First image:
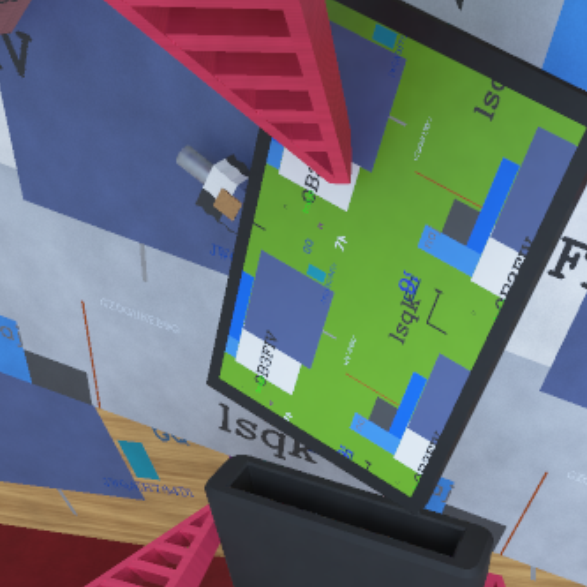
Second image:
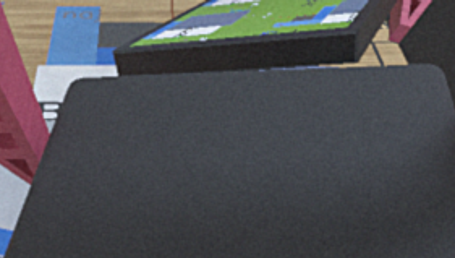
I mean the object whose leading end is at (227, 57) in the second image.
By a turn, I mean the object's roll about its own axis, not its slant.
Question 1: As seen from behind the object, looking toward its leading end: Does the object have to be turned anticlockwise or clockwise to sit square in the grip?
anticlockwise
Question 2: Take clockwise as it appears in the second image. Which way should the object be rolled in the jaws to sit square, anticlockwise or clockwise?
clockwise
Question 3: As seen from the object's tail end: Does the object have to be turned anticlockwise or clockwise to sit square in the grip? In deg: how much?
anticlockwise, 22 deg
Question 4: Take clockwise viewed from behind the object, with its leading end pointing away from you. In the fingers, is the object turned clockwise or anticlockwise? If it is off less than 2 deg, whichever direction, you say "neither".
clockwise
